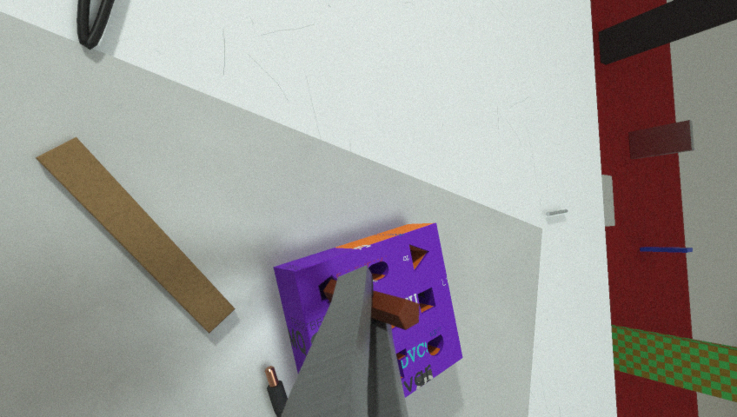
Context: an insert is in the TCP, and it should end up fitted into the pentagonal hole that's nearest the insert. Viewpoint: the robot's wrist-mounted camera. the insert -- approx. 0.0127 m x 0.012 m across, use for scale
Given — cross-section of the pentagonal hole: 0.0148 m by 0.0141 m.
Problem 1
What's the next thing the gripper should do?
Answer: Twist the insert 19° clockwise, as seen from its rear end. Then slide it straight in.
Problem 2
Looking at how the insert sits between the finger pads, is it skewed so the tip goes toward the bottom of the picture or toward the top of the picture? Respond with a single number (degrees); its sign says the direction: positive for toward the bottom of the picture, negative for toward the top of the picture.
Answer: 1
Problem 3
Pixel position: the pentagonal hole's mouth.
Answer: (330, 290)
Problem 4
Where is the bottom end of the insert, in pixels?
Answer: (333, 290)
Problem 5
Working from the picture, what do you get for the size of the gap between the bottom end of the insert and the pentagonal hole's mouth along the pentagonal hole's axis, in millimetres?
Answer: 1.8 mm
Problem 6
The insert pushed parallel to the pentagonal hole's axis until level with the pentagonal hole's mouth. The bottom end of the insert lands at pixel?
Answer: (331, 289)
